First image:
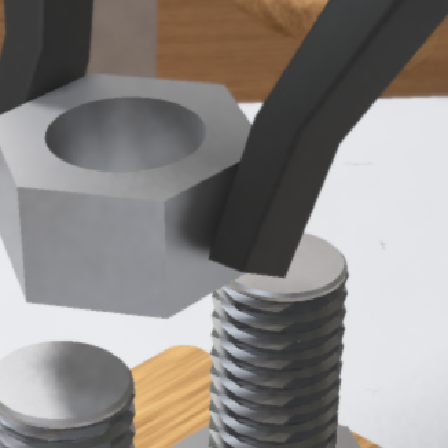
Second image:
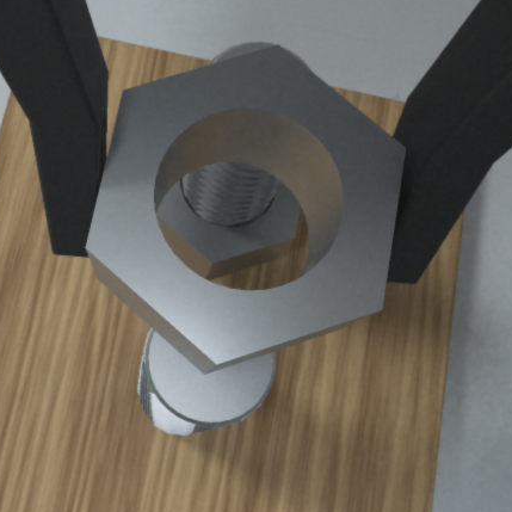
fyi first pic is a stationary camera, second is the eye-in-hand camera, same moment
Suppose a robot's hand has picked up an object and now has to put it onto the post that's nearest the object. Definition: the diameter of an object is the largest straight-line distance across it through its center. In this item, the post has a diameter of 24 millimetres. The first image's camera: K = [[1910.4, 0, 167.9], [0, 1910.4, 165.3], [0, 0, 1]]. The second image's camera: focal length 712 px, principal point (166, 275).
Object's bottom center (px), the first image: (130, 246)
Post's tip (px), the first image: (59, 378)
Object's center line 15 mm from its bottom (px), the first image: (126, 164)
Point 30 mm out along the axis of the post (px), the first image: (57, 210)
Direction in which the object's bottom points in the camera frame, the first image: [0.03, 0.88, 0.48]
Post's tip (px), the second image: (211, 358)
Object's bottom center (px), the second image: (231, 236)
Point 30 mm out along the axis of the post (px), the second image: (236, 330)
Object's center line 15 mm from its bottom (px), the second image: (243, 208)
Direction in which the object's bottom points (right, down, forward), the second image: [-0.02, 0.20, 0.98]
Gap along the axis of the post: 15.9 mm
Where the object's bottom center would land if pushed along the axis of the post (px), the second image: (218, 262)
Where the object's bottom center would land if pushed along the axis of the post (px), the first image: (130, 331)

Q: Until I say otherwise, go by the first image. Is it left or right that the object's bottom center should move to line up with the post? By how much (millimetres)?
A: 11.3 mm left

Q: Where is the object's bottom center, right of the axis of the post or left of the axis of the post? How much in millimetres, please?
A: 11.3 mm right

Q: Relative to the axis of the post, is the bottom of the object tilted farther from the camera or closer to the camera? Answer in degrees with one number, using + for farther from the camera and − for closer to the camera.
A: 1

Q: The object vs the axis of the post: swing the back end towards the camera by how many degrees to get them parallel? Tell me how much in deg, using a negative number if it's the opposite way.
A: -1

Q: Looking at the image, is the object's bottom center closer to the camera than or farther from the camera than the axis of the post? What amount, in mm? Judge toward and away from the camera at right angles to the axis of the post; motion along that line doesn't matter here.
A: 13.3 mm farther

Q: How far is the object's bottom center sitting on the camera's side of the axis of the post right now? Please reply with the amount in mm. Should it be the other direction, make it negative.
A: -13.3

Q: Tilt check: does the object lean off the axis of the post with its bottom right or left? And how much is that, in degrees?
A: 3° right

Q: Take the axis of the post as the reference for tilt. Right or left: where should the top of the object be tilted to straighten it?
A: right

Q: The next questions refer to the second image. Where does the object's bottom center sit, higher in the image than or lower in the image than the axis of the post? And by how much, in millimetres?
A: 17.4 mm higher

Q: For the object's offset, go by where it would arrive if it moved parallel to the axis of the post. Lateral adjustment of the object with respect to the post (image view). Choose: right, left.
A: Left

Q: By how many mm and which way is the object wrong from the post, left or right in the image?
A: 1.6 mm right
